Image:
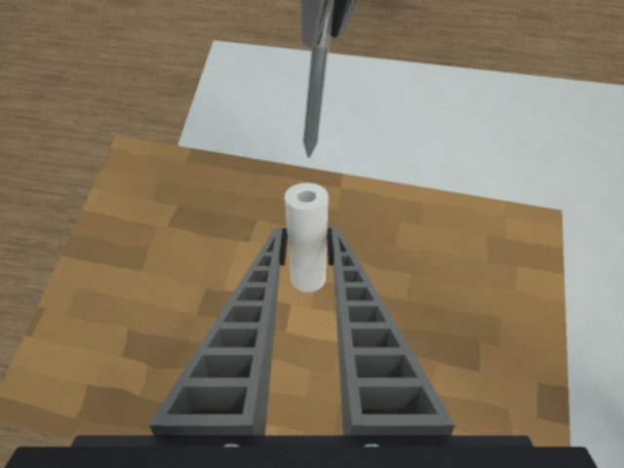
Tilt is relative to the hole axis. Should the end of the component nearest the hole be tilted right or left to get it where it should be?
right
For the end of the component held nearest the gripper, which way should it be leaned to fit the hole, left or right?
left
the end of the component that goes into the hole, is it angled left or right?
left
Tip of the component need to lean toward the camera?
No
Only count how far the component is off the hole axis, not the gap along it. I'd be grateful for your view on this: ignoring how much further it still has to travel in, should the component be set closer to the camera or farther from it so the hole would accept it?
closer
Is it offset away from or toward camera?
Away
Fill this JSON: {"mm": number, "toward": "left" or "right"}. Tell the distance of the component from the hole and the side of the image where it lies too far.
{"mm": 1.5, "toward": "right"}
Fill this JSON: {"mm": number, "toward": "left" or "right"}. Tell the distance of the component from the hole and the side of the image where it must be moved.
{"mm": 1.5, "toward": "left"}
